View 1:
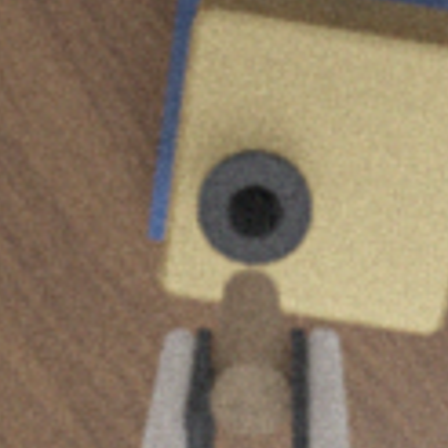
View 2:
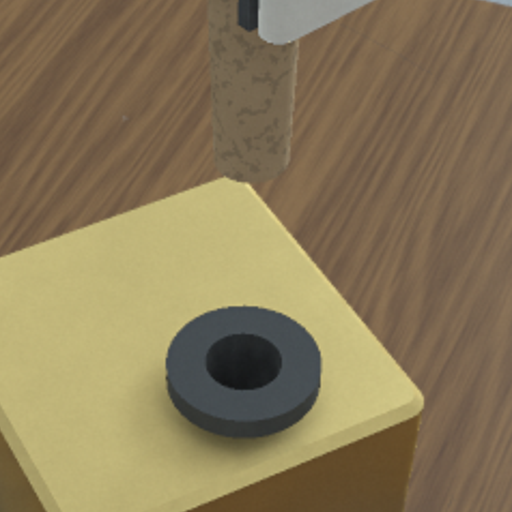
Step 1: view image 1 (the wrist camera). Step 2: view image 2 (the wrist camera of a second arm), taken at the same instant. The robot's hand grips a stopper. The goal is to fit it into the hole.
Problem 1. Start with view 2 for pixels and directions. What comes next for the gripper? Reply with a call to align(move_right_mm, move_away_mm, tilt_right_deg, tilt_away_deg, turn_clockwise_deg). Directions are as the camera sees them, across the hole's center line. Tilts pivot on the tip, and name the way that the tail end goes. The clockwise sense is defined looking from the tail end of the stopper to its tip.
align(0.0, 0.0, 1, -1, 0)

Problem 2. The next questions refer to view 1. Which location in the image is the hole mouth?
(254, 212)

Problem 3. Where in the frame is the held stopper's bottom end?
(250, 295)

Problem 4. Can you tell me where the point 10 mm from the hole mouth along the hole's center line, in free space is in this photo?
(253, 229)

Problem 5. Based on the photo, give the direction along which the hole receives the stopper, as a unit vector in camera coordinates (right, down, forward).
[0.01, -0.45, 0.90]

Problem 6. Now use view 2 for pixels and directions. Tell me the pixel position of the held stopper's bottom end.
(251, 159)

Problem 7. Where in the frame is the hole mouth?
(243, 361)

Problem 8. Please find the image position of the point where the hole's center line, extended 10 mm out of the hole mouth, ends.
(245, 319)

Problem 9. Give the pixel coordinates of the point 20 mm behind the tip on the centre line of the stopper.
(253, 40)

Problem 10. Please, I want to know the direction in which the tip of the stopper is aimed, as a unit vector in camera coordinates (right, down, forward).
[0.07, 0.65, 0.76]

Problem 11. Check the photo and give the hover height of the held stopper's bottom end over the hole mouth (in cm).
4.34 cm

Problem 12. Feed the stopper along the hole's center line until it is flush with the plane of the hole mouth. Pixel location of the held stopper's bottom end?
(243, 361)

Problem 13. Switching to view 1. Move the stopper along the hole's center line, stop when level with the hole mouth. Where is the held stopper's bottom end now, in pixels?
(254, 212)
